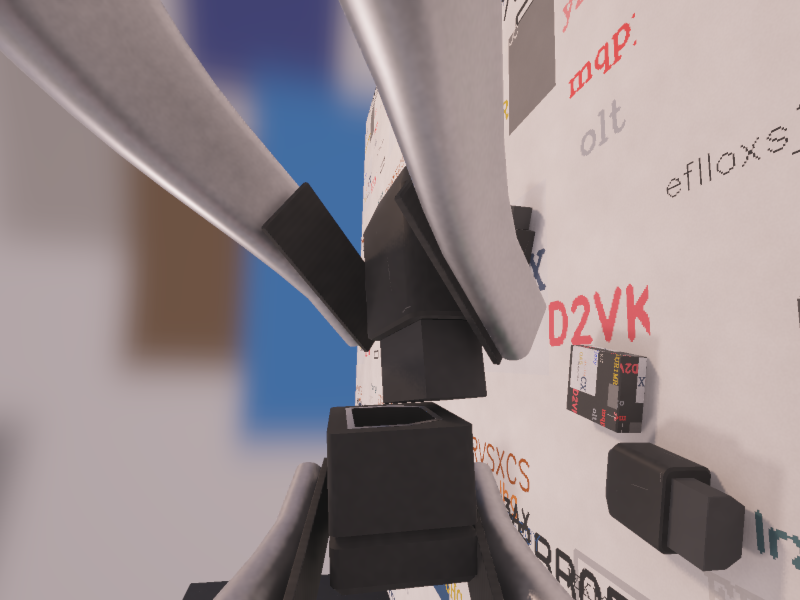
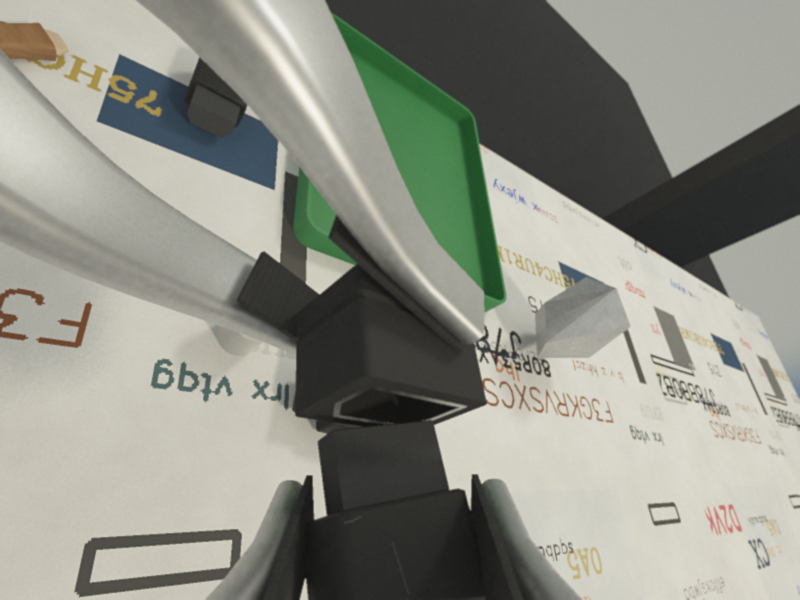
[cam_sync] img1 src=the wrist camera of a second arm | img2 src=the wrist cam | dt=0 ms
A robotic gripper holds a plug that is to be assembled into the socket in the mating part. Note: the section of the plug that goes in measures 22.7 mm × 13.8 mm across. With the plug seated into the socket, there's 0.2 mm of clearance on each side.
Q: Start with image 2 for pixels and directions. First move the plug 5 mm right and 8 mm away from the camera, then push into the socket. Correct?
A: Not yet. That move goes the wrong way. Swing the plug's rear end 6.1 degrees left and 4.9 degrees towards the camera, pivoting on its leading end. Roll it 13.5 degrees clockwise, as seen from its rear end. Shift the plug 5 mm right and 8 mm towards the camera. Then push it straight in.
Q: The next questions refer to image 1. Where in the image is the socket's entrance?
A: (390, 414)
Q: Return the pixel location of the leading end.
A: (435, 400)
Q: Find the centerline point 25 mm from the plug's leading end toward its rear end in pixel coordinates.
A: (425, 278)
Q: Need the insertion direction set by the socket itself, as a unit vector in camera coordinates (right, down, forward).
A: [0.04, 0.99, -0.10]
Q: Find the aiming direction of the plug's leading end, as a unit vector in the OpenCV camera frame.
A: [0.06, 0.97, -0.23]
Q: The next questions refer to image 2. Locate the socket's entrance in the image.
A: (393, 409)
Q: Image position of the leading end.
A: (370, 433)
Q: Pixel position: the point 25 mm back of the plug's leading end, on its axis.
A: (395, 569)
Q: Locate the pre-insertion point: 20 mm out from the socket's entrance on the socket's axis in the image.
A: (404, 522)
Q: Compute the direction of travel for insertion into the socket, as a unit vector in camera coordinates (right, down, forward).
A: [-0.09, -0.85, 0.51]
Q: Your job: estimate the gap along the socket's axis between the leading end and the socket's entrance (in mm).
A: 2 mm
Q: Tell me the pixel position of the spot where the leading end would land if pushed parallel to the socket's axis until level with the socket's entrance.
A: (370, 423)
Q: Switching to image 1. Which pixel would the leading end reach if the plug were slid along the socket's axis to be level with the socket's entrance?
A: (435, 411)
